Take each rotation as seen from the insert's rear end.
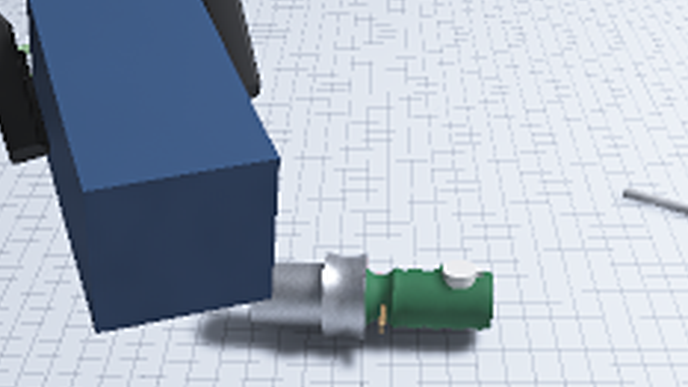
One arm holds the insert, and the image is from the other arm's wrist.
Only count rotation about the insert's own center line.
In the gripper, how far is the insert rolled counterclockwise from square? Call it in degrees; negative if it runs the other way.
8
